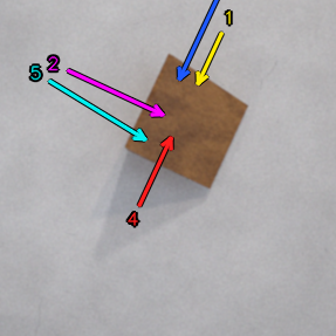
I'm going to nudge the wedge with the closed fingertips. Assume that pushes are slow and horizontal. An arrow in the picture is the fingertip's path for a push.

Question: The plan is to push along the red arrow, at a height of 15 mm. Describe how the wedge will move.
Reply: It slides along with almost no turn.
